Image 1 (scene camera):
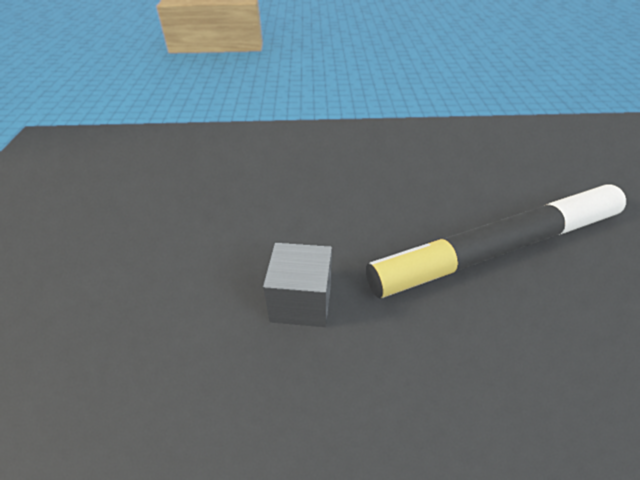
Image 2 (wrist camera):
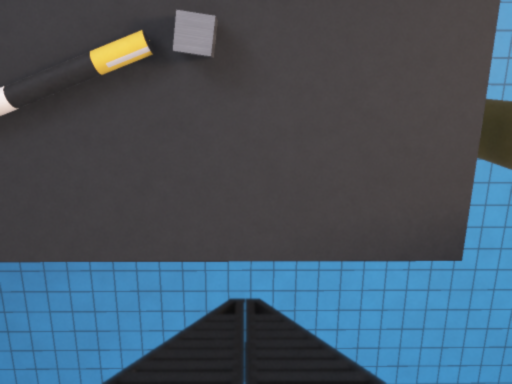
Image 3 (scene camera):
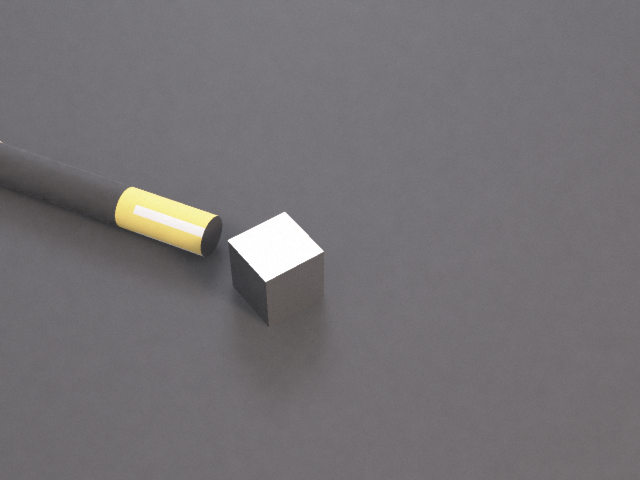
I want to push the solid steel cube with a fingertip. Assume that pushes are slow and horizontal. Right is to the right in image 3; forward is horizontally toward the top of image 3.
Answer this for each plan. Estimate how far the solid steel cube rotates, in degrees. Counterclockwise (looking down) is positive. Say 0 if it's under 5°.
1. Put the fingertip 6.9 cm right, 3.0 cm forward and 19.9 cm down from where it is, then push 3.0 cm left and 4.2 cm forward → -38
